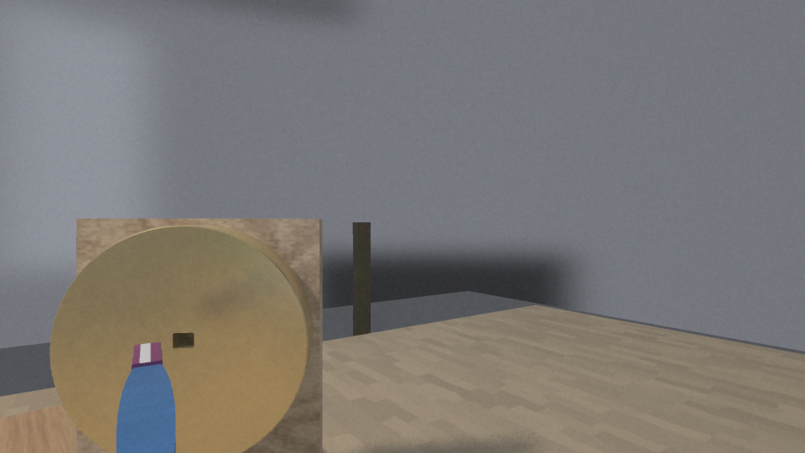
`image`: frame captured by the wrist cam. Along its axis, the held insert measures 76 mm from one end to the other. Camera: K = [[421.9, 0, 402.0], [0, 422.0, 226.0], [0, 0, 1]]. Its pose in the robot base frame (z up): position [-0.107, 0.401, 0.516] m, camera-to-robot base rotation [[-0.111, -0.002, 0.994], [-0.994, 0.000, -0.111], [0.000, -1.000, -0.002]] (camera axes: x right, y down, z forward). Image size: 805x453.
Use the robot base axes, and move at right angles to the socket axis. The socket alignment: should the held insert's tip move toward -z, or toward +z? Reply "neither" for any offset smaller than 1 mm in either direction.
-z
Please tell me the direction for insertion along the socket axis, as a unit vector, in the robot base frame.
[1.00, 0.00, 0.00]
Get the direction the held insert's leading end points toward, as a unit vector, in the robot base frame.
[0.91, 0.42, 0.01]
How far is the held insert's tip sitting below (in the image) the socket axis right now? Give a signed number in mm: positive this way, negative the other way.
-3.8
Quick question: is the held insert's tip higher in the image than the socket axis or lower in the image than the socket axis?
higher
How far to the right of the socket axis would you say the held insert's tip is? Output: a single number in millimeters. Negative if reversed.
0.0
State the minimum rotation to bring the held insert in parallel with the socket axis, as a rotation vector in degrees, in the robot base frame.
[0, 0, -25]
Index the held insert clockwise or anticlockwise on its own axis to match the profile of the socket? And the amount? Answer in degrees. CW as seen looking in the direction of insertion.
0°
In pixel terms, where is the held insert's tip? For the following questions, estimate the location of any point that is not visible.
(147, 351)
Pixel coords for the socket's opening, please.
(183, 340)
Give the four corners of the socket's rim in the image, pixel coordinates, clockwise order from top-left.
(172, 333), (194, 332), (194, 347), (172, 348)
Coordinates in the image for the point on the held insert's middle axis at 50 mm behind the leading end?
(147, 423)
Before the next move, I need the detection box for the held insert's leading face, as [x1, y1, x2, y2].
[135, 342, 159, 360]
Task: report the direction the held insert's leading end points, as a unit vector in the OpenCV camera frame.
[-0.52, -0.01, 0.86]
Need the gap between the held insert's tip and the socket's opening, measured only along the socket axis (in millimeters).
25.0 mm
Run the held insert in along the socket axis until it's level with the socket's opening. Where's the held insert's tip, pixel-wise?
(183, 329)
